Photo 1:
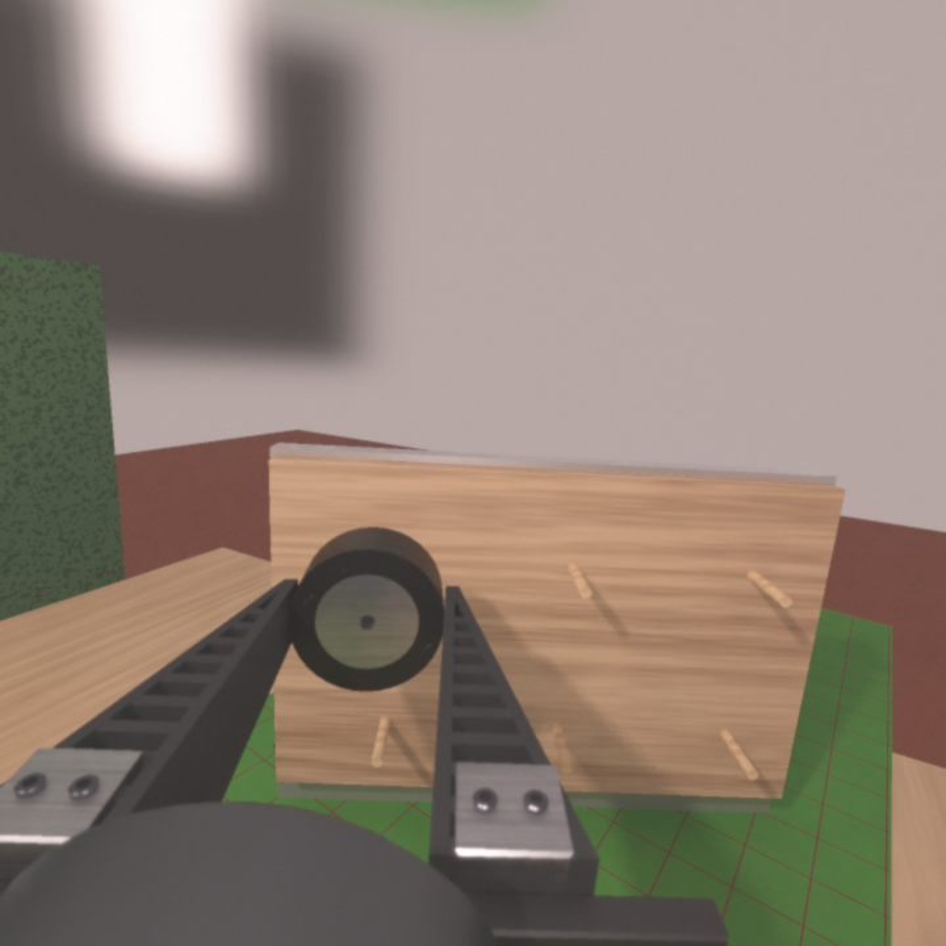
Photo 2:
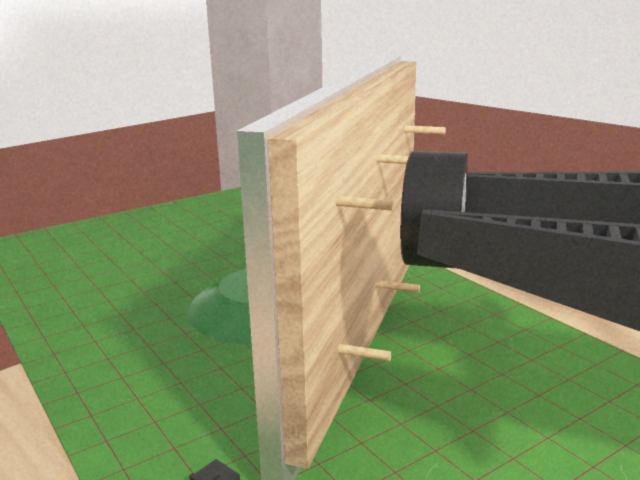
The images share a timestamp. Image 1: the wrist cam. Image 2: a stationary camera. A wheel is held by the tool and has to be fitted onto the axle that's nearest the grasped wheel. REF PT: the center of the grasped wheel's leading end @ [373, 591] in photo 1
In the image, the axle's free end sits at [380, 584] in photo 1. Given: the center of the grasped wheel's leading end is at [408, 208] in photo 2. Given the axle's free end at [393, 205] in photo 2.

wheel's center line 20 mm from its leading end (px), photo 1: [367, 620]
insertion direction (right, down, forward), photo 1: [-0.02, -0.22, 0.98]
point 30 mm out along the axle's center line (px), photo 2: [469, 212]
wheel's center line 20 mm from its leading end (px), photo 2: [459, 210]
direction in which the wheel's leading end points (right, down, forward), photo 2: [-0.97, -0.07, 0.25]
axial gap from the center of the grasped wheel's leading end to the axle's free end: 6.3 mm
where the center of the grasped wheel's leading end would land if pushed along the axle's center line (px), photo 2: [392, 206]
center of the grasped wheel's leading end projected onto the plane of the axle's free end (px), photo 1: [376, 583]
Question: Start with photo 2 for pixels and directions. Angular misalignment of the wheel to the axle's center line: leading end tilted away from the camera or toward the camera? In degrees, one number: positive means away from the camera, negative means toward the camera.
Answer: -3
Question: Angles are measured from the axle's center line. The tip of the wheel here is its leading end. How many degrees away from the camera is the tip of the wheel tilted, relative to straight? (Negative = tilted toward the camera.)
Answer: -3°
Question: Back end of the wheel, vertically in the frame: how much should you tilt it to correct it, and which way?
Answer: 2°, down
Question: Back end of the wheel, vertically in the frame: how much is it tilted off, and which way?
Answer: 2°, up
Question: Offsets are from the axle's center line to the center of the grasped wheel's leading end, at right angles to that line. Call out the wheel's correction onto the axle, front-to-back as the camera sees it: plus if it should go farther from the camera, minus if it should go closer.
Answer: +1.4 mm
